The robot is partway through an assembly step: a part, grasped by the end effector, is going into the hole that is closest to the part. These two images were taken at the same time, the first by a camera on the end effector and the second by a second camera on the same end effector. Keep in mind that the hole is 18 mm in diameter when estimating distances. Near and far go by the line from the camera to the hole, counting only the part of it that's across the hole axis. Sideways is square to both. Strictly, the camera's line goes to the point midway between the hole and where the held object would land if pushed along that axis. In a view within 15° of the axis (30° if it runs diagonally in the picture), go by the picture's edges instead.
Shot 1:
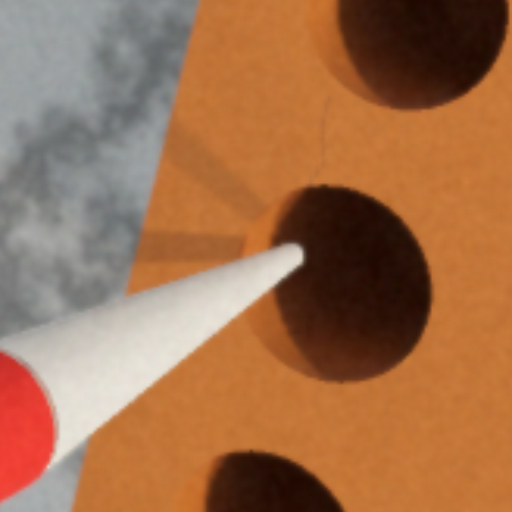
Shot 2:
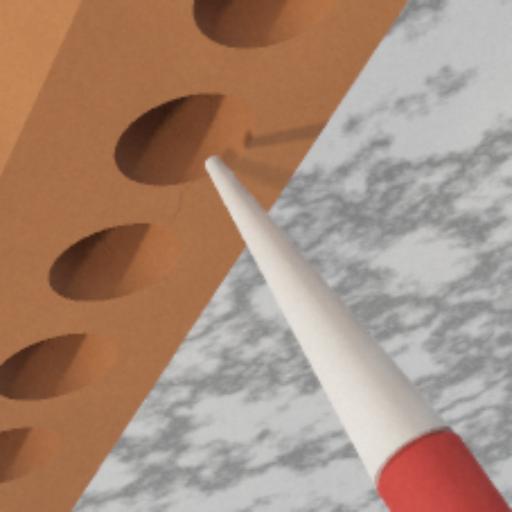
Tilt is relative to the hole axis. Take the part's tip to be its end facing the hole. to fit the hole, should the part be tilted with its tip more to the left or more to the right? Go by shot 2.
right
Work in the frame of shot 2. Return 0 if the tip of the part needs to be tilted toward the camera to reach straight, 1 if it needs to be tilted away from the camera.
0
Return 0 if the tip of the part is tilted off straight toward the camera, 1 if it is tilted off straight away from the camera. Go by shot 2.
1
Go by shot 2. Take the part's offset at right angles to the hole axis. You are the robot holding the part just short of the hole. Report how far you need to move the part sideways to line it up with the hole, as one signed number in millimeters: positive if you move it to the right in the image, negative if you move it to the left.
-2.0 mm
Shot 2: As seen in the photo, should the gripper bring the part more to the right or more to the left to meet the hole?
It should bring it more to the left.
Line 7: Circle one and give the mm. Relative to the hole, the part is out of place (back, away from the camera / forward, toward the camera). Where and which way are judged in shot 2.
Back, away from the camera, 3.6 mm
